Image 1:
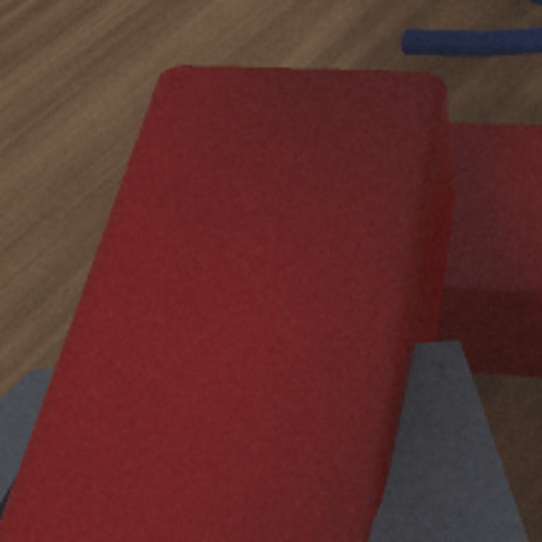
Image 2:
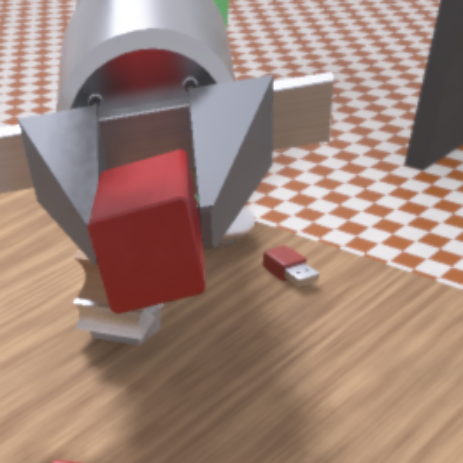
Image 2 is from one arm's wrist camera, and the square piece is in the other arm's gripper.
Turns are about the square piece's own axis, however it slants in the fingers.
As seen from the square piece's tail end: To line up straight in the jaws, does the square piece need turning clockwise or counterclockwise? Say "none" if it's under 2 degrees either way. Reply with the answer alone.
Counterclockwise
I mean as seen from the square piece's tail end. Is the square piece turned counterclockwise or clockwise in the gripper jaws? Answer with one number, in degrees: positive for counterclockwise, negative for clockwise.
-7
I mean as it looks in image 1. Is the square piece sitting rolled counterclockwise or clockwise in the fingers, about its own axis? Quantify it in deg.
7 degrees clockwise
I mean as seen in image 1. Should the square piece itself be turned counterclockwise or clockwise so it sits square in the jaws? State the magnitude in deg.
7 degrees counterclockwise
